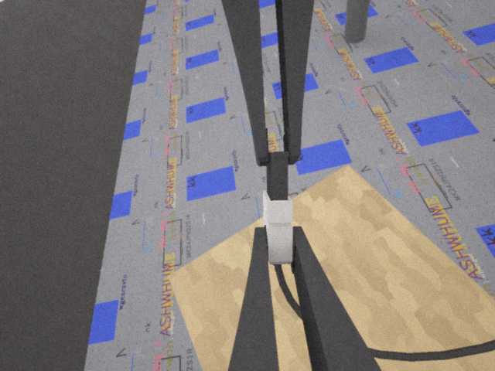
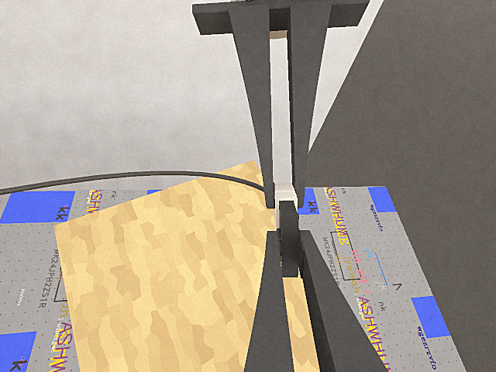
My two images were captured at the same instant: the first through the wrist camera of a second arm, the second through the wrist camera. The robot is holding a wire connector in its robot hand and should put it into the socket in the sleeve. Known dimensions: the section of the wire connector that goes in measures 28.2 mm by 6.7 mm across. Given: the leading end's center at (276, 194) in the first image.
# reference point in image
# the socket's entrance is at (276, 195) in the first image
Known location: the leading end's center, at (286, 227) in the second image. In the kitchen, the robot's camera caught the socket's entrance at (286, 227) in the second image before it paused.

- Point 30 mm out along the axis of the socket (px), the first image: (275, 127)
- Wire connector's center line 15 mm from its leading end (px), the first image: (275, 161)
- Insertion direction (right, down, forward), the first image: [0.02, 0.99, 0.12]
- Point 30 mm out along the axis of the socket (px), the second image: (292, 260)
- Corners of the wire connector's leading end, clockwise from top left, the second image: (279, 201), (293, 200), (293, 253), (279, 253)
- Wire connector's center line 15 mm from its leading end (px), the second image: (289, 242)
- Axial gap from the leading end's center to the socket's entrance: 0 mm
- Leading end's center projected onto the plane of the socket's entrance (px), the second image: (286, 227)
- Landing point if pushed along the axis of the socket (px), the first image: (276, 195)
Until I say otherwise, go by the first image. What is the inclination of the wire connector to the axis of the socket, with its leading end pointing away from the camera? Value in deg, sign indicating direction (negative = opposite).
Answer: 0
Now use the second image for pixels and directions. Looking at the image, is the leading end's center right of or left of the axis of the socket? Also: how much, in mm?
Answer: 0 mm
